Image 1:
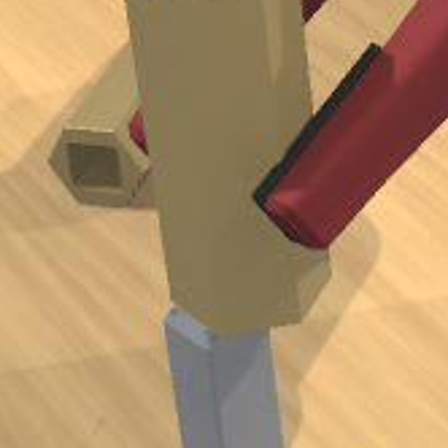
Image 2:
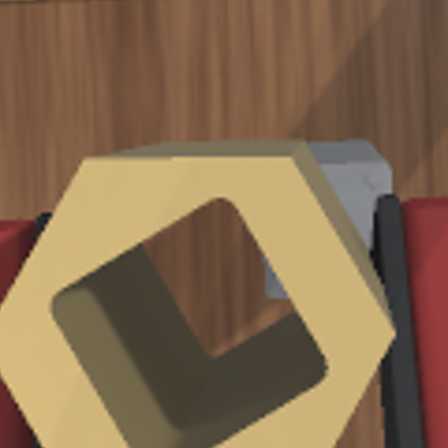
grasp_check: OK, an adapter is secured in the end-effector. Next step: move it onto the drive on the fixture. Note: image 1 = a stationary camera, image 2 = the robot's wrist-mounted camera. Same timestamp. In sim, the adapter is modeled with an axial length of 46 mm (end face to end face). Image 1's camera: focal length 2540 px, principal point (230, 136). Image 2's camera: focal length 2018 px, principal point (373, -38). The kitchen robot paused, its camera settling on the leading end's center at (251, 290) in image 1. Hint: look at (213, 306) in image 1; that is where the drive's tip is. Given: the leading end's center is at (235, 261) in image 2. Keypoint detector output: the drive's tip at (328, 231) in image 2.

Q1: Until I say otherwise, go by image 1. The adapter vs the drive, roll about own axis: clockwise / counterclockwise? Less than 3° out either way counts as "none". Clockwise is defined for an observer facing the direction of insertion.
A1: Counterclockwise

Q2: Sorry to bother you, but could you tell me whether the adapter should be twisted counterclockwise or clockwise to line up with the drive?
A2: Clockwise

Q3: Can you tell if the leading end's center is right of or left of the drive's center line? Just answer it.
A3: Right

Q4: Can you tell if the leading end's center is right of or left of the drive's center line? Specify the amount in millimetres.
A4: Right, 5 mm

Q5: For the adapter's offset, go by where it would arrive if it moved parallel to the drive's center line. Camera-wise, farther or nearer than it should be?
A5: Nearer

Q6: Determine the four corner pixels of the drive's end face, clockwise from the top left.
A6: (168, 307), (218, 280), (258, 305), (208, 334)

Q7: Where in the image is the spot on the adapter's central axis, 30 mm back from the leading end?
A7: (222, 72)

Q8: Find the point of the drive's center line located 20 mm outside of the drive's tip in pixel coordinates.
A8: (194, 167)

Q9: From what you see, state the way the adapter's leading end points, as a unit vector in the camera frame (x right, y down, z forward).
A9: [0.11, 0.84, 0.53]

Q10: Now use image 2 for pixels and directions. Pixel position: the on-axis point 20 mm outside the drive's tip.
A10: (329, 254)

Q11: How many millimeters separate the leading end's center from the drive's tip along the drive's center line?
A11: 5 mm

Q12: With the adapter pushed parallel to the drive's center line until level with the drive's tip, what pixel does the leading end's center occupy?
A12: (238, 255)

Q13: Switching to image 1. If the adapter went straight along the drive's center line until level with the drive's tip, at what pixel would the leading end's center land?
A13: (256, 323)

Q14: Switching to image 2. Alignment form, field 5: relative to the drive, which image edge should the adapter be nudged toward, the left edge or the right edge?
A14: Right edge
